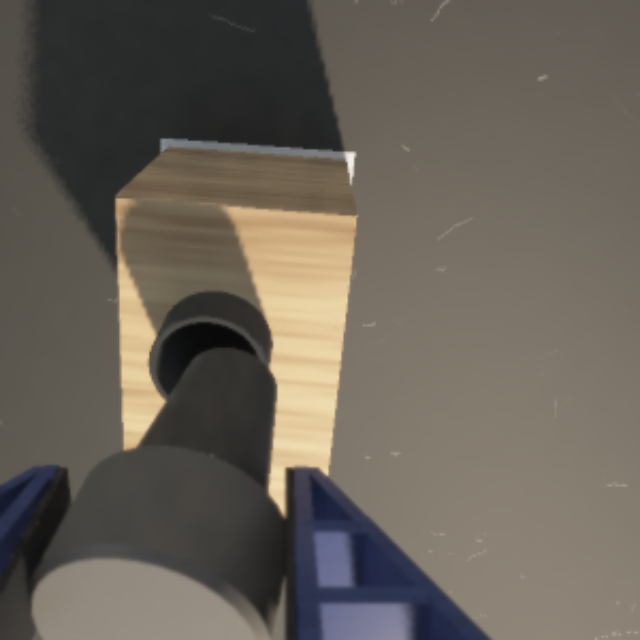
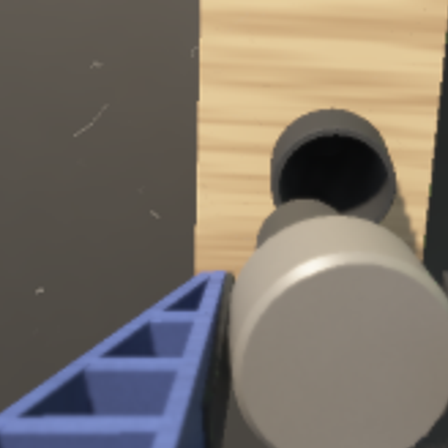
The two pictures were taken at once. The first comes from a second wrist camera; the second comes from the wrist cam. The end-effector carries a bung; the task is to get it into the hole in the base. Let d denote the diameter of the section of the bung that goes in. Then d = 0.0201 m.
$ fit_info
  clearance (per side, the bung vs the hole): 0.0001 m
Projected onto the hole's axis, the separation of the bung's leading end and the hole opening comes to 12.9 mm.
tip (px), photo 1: (231, 386)
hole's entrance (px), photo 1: (208, 369)
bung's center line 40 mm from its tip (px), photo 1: (153, 612)
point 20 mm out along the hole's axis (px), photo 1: (188, 434)
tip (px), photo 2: (302, 244)
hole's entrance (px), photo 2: (334, 186)
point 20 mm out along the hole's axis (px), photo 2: (342, 236)
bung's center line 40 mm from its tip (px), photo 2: (347, 356)
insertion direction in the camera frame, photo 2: [-0.05, -0.28, 0.96]
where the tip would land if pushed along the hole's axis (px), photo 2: (300, 211)
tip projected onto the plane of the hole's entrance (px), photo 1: (240, 348)

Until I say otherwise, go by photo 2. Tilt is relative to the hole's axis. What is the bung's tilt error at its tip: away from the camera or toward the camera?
The tip is off by 6° away from the camera.

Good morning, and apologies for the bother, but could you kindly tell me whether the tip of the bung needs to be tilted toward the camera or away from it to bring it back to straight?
Toward

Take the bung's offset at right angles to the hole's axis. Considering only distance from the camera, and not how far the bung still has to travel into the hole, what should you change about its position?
Move it closer to the camera

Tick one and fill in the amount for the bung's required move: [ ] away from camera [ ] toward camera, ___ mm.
Toward camera, 4.1 mm

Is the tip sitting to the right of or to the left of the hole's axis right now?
left

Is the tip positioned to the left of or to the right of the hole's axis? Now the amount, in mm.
left, 6.7 mm

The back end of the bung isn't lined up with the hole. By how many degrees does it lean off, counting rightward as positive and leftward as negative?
+7°

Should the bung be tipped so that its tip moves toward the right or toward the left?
Its tip should move toward the right.
